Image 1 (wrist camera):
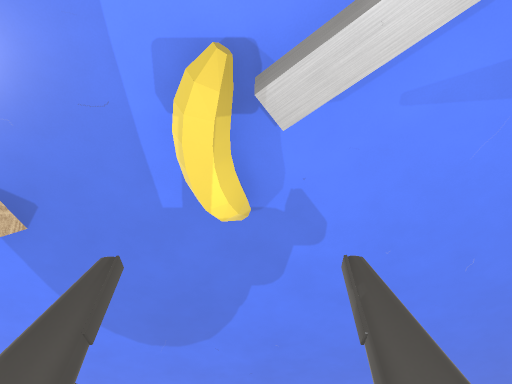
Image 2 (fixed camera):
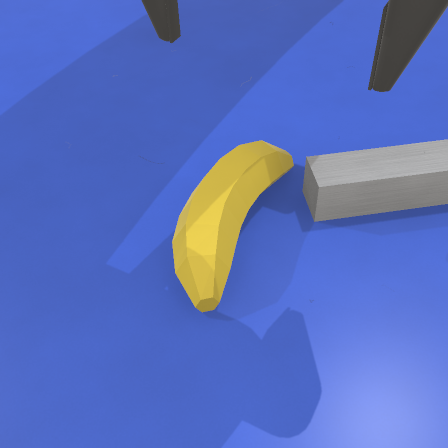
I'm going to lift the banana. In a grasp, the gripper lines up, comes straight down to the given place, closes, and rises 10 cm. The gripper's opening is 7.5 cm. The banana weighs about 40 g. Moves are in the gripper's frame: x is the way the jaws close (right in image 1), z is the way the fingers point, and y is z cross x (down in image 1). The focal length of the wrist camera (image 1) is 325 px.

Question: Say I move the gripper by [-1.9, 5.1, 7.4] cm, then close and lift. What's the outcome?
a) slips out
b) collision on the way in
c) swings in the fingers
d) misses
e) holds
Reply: a

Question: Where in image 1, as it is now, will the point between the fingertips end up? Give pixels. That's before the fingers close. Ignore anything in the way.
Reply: [213, 220]

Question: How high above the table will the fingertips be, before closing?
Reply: 1.2 cm

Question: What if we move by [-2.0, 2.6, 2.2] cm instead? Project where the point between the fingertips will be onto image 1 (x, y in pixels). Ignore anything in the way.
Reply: [192, 260]

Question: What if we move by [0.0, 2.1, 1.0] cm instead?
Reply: [236, 275]
